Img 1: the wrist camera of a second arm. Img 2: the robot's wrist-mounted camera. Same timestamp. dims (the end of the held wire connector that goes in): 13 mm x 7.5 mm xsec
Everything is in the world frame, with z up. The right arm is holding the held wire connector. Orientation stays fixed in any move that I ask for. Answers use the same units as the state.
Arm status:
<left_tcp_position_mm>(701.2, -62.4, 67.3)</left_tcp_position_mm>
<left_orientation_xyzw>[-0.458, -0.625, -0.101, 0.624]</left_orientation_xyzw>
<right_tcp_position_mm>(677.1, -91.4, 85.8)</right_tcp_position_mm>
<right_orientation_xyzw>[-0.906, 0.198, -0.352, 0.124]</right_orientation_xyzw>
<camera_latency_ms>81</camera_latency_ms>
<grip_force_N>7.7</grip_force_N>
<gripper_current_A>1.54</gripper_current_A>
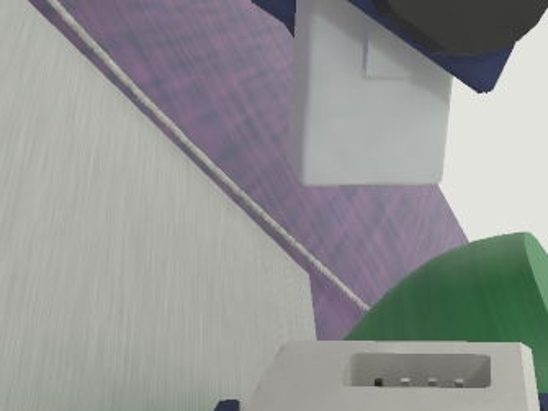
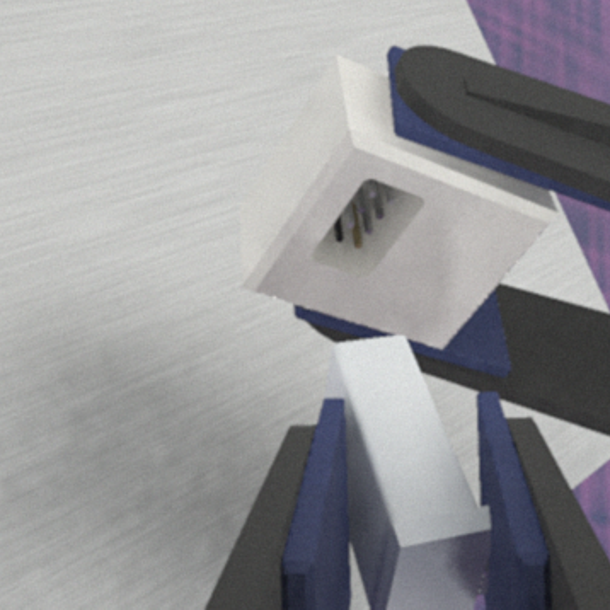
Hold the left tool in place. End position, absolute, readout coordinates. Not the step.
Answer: (701.2, -62.4, 67.3)
